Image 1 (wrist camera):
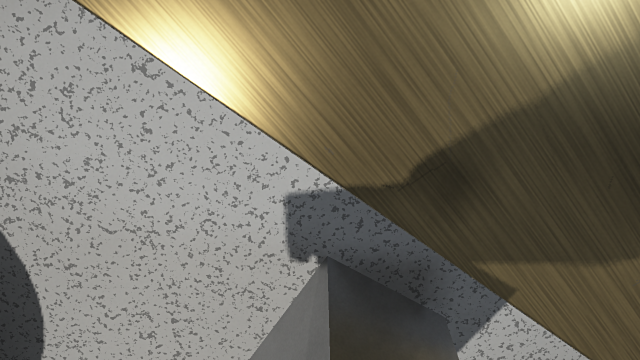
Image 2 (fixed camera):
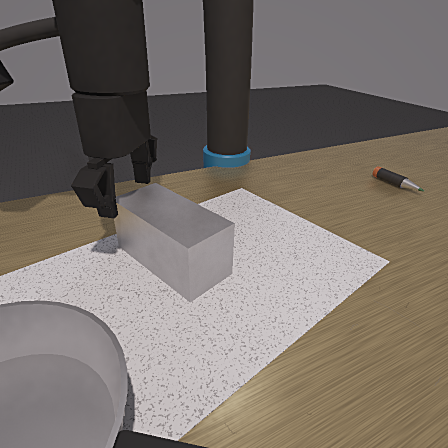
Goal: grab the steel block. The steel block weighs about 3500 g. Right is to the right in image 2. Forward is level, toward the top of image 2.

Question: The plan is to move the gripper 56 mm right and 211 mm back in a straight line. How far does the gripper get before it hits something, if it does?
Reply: About 21 mm
